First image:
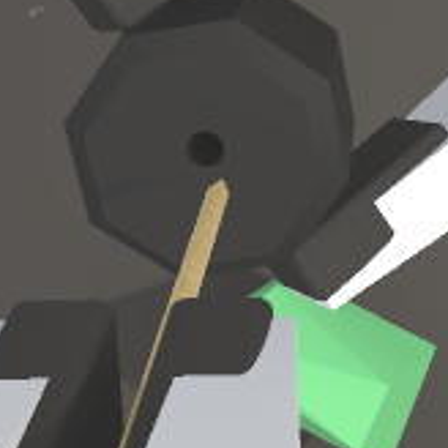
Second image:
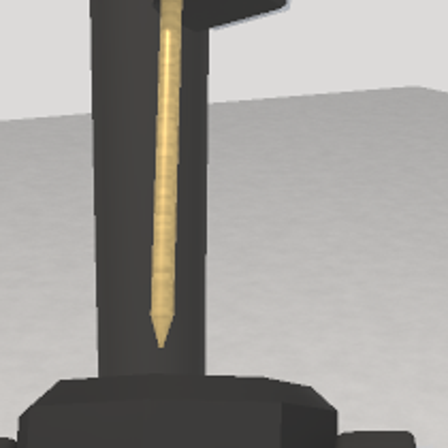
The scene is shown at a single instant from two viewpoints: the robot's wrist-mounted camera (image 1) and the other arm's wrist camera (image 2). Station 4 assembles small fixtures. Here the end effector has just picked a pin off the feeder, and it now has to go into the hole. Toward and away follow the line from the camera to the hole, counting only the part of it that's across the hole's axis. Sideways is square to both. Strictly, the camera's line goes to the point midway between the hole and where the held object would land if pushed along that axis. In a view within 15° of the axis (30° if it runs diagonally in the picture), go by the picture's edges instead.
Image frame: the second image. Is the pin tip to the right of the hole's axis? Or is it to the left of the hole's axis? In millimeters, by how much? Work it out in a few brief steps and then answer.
Tip at (161, 347), hole at (189, 387)
Gap along the axis ≈ 3.4 mm
Pushed straight in, it lands at (159, 387)
Its miss has a component of 30.0 px left
Scale that way ≈ 11.77 px/mm
Offset = 30.0 / 11.77 = 2.5 mm
Answer: 2.5 mm left
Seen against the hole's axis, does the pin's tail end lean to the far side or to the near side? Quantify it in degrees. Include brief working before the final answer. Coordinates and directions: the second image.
Tip at (161, 347)
30 mm back along its center line: (170, 32)
If it were straight, that would be at (173, 30)
The difference has a component of 2.3 px to the far side
At about 4.41 px/mm, that's 2.3 / 4.41 = 0.5 mm
Its tail end leans asin(0.5 / 30) = 1° that way, so its tip points to the near side
Answer: 1 degree to the far side
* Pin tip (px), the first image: (222, 180)
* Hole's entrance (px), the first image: (205, 149)
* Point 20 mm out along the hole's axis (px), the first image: (170, 244)
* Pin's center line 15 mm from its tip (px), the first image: (196, 257)
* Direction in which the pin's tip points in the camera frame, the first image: [-0.02, -0.31, 0.95]
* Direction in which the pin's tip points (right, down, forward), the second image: [0.03, 0.97, -0.25]
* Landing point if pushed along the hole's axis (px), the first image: (226, 165)
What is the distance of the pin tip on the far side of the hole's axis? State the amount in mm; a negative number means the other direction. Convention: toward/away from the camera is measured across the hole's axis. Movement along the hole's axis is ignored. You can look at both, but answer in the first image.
0.9
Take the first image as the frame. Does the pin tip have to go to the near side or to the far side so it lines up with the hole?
Near side
